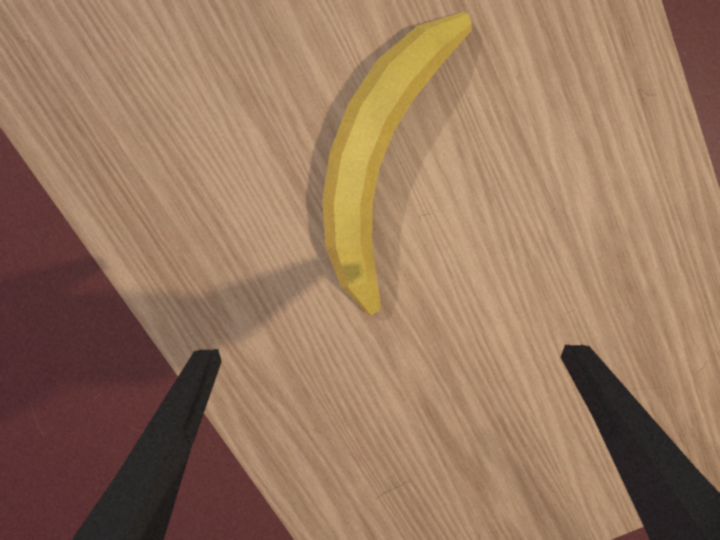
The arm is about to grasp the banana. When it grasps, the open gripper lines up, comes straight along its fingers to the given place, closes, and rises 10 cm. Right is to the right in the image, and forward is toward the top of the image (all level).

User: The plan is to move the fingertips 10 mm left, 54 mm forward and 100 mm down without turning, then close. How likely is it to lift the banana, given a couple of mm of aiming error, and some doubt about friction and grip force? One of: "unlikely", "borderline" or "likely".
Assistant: borderline
